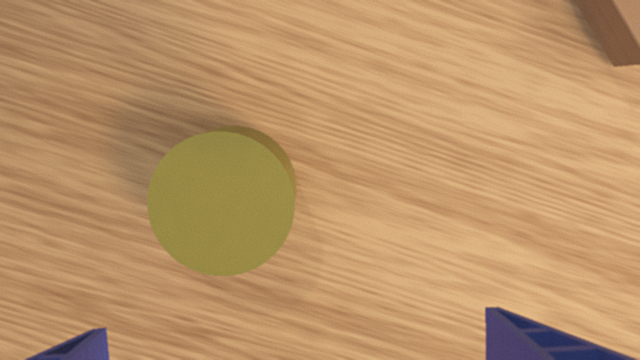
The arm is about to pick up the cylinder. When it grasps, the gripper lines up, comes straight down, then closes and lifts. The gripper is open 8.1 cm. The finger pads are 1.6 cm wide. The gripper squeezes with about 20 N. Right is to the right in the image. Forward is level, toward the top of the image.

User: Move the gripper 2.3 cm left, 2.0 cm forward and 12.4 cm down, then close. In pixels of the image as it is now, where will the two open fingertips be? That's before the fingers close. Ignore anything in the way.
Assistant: (149, 185) and (343, 175)

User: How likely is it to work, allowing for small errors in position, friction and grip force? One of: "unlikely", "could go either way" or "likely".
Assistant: likely
